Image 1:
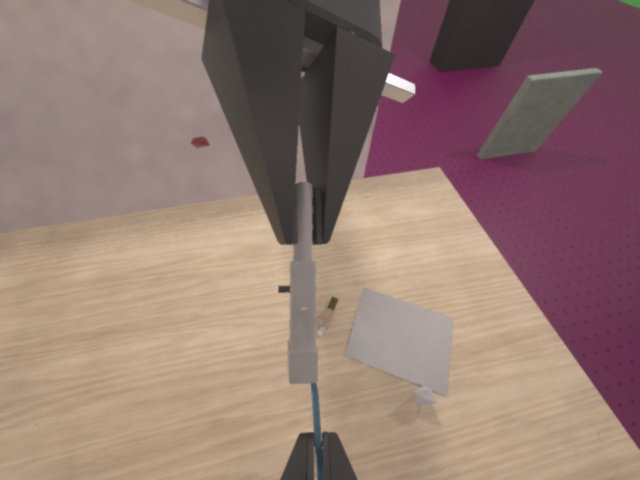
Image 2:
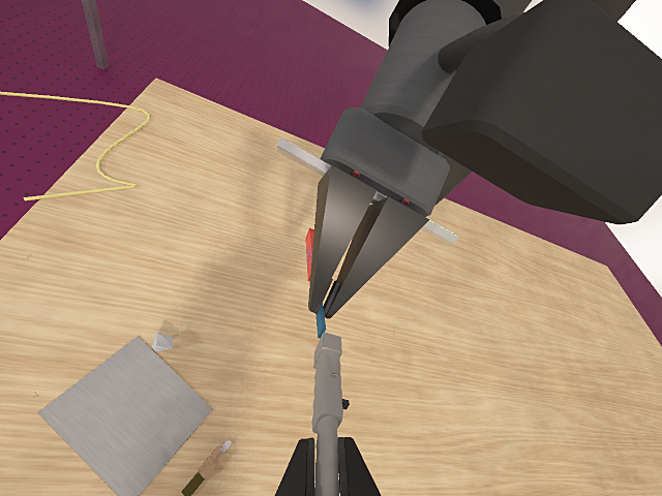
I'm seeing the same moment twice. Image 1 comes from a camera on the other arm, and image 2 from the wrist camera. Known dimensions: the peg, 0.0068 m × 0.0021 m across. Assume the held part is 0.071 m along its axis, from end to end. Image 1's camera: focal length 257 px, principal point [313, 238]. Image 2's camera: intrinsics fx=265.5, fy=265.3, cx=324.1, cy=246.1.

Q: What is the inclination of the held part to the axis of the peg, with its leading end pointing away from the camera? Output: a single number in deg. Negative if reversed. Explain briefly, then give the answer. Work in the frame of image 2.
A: If it were straight, the held part would be seen about 42° from end-on
It's seen about 44° from end-on
Its back end leans 44 - 42 = 2° farther from the camera, so its leading end points closer to the camera
Answer: -2

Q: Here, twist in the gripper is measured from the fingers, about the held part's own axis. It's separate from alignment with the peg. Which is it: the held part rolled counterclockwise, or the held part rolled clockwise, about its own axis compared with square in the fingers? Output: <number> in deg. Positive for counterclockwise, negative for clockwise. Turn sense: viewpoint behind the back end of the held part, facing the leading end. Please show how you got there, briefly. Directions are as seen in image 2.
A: Across its leading end, its midline runs from [318, 341] to [336, 346]
Square in the fingers, that would run from [318, 344] to [337, 344]
So it's rolled about 20° clockwise
Answer: -20

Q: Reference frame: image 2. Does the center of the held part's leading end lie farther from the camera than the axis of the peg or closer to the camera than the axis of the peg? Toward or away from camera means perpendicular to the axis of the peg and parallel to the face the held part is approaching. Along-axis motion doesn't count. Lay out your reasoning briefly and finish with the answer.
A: Image 2: leading end at [327, 344], peg at [321, 333]
Image 1: leading end at [301, 374], peg at [314, 387]
Let g be the gap along the axis, d the offset away from image 2's camera, and s the offset to the right in image 2
s ≈ 2.3 mm
In image 2 it looks 5.7 mm out along the axis: 0.64 g + 0.77 d - 0.01 s = 5.7
In image 1 it looks 4.4 mm out along the axis: 0.87 g + 0.42 d - 0.26 s = 4.4
Solving: g = 3.6 mm, d = 4.4 mm
Answer: Farther

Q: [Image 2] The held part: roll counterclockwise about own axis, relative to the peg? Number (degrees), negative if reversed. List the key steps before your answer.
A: Across its leading end, its midline runs from [318, 341] to [336, 346]
Matched to the peg, that would run from [318, 341] to [336, 347]
So it's rolled about 2° counterclockwise
Answer: 2
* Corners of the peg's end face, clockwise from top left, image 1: [310, 382], [316, 381], [318, 392], [312, 393]
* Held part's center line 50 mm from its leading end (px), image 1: [302, 238]
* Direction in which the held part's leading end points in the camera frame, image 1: [0.00, 1.00, -0.09]
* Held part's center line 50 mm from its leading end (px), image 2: [327, 450]
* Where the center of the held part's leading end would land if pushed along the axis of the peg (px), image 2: [327, 339]
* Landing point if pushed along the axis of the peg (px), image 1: [302, 384]
